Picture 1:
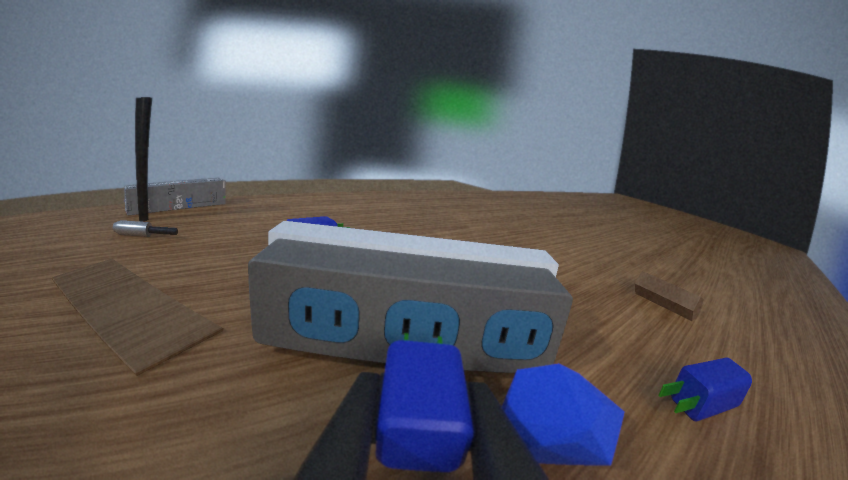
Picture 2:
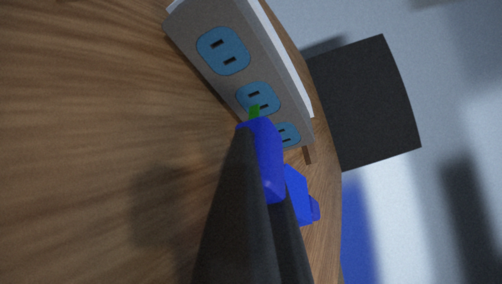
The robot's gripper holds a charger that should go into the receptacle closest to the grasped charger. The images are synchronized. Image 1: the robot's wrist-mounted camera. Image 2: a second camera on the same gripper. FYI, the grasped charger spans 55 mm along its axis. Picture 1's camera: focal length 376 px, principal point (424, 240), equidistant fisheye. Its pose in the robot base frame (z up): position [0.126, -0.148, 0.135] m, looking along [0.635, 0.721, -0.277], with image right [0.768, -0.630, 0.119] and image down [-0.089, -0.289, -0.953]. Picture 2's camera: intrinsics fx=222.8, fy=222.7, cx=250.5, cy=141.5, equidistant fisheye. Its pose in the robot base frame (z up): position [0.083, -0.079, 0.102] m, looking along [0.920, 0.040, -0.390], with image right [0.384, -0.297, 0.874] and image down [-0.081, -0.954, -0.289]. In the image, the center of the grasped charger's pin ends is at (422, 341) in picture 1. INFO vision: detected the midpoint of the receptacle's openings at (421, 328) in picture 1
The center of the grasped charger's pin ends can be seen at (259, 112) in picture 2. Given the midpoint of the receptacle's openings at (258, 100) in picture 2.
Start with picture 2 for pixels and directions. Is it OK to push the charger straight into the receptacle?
Yes. It's lined up and straight, so push it straight in.
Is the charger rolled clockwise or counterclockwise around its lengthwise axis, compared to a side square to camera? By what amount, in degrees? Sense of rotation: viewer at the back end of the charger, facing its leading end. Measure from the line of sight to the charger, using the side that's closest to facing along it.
27 degrees counterclockwise
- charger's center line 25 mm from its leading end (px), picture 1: (422, 382)
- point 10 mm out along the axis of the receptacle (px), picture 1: (421, 341)
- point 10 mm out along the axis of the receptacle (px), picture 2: (258, 111)
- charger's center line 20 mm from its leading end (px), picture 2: (259, 137)
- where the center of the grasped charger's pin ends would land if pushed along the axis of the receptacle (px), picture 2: (258, 100)
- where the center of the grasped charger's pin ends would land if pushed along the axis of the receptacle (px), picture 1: (422, 328)
